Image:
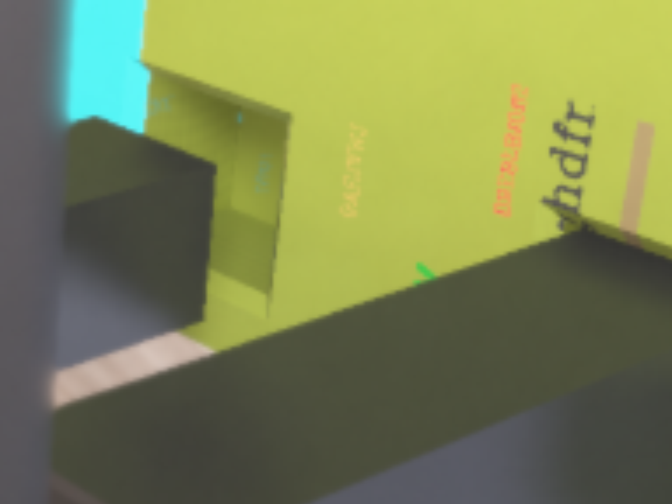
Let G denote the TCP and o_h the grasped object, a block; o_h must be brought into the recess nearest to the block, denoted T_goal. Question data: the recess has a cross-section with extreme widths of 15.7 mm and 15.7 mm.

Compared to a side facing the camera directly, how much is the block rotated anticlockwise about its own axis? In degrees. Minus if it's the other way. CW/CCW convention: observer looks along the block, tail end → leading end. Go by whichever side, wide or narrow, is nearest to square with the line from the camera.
-31
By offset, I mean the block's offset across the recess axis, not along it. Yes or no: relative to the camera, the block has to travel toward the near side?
Yes
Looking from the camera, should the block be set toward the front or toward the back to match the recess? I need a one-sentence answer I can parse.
It should be set toward the front.
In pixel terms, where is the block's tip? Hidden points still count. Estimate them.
(152, 214)
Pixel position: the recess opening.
(195, 184)
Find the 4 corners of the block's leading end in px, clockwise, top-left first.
(103, 120), (216, 166), (204, 312), (95, 257)
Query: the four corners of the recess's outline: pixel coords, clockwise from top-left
(137, 75), (276, 125), (256, 299), (122, 237)
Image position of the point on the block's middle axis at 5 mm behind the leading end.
(111, 226)
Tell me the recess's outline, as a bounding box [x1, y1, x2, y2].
[122, 75, 276, 299]
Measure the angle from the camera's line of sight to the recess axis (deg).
44°
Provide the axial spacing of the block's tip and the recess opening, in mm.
2.6 mm
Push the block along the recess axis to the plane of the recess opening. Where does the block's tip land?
(173, 208)
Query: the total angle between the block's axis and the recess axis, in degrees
2°
